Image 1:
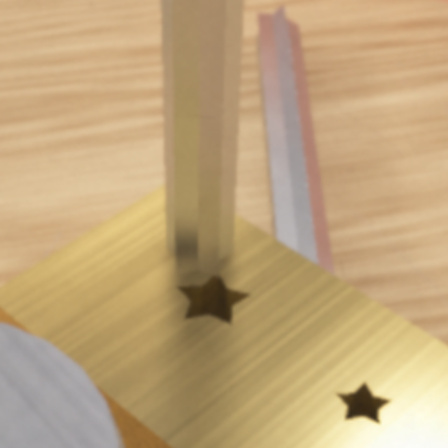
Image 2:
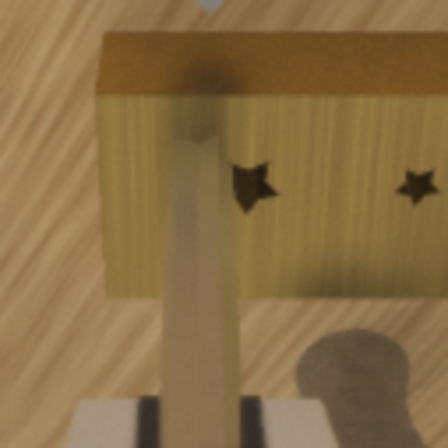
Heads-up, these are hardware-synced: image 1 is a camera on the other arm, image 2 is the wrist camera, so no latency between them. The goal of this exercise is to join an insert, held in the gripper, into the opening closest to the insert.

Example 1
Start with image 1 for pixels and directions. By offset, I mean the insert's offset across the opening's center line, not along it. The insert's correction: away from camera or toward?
Toward the camera.
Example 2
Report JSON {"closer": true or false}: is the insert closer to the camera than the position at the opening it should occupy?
{"closer": false}
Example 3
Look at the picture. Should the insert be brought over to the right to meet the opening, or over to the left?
right
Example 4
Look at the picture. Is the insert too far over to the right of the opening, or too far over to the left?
left
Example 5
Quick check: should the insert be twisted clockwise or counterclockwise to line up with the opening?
clockwise
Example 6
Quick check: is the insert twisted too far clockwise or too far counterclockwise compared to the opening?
counterclockwise
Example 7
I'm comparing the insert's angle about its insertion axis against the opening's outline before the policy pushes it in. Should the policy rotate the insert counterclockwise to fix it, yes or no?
No.
